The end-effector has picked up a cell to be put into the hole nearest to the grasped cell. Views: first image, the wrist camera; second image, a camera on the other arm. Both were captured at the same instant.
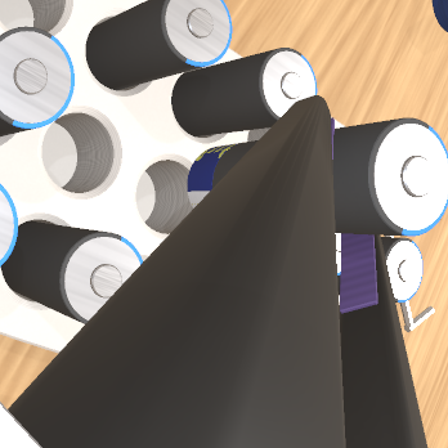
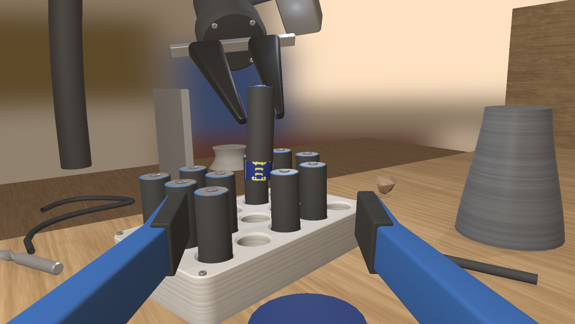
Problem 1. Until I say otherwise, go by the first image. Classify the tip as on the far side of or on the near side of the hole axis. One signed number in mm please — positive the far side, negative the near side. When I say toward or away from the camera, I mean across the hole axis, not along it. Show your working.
The first image: tip at [222, 186], hole at [171, 197]
The second image: tip at [259, 179], hole at [255, 217]
Let g be the gap along the axis, d the offset away from the first image's camera, and s the offset downward in the first image
s ≈ -3.1 mm
In the first image it looks 13.4 mm out along the axis: 0.52 g + 0.86 d + 0.01 s = 13.4
In the second image it looks 28.7 mm out along the axis: 0.95 g - 0.29 d + 0.14 s = 28.7
Solving: g = 29.9 mm, d = -2.5 mm
=> -2.5
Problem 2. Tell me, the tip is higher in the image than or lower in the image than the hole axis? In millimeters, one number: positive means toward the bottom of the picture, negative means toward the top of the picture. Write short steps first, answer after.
Tip at [222, 186], hole at [171, 197]
Gap along the axis ≈ 30.0 mm
Pushed straight in, it lands at [164, 186]
Its miss has a component of 10.3 px toward the top of the picture
Scale that way ≈ 3.34 px/mm
Offset = 10.3 / 3.34 = 3.1 mm
=> -3.1
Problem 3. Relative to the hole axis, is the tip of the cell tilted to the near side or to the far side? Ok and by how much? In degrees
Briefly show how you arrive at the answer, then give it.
Tip at [222, 186]
50 mm back along its center line: [342, 180]
If it were straight, that would be at [365, 183]
The difference has a component of 21.4 px to the near side
At about 3.35 px/mm, that's 21.4 / 3.35 = 6.4 mm
Its tail end leans asin(6.4 / 50) = 7° that way, so its tip points to the far side
=> Far side, 7°
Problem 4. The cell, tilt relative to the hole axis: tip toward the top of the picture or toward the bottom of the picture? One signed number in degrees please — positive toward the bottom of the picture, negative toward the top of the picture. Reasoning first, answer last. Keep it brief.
Tip at [222, 186]
50 mm back along its center line: [342, 180]
If it were straight, that would be at [365, 183]
The difference has a component of 2.4 px toward the top of the picture
At about 4.94 px/mm, that's 2.4 / 4.94 = 0.5 mm
Its tail end leans asin(0.5 / 50) = 1° that way, so its tip points toward the bottom of the picture
=> +1
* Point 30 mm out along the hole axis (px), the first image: [230, 197]
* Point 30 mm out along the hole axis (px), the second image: [254, 179]
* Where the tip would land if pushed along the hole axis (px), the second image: [260, 216]
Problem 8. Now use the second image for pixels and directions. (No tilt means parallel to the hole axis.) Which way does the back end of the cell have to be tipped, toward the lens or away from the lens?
Toward the lens
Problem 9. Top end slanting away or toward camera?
away
